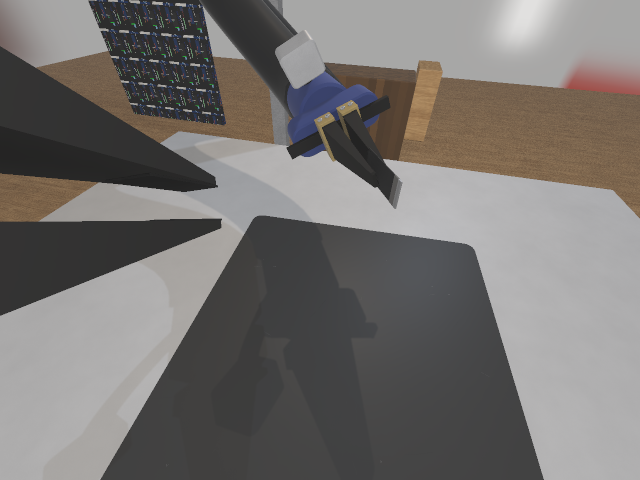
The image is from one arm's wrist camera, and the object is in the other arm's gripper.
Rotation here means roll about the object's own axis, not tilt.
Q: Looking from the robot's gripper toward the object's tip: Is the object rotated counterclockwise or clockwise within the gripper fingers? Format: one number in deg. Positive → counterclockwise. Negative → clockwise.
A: 23.3
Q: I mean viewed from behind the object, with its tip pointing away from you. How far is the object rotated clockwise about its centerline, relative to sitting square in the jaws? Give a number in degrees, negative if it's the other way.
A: -23.3
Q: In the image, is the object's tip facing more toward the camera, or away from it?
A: toward
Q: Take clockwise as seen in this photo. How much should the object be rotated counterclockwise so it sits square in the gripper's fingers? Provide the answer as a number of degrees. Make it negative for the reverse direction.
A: 23.3
